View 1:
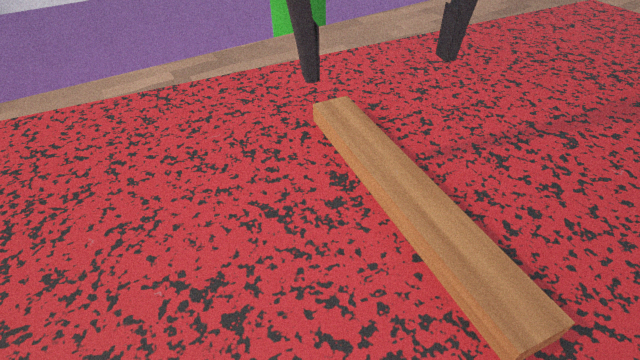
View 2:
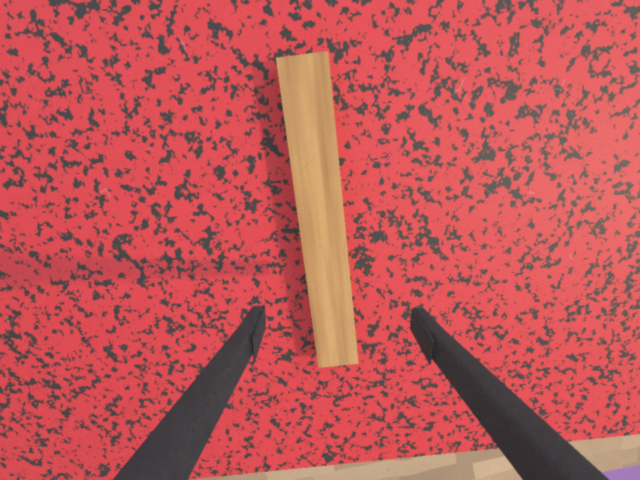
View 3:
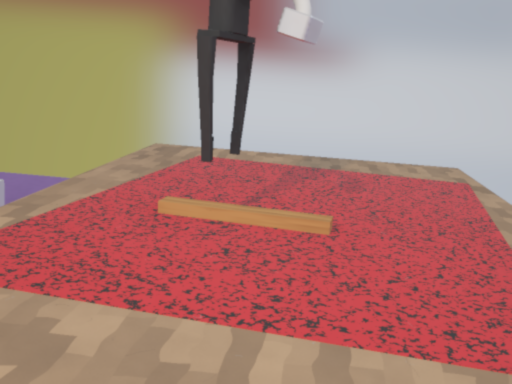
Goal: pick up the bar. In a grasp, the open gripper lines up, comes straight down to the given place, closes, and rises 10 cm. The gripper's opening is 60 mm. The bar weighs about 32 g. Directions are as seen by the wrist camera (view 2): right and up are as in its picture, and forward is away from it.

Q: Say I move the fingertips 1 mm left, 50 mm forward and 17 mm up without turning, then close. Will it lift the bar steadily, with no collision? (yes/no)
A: yes
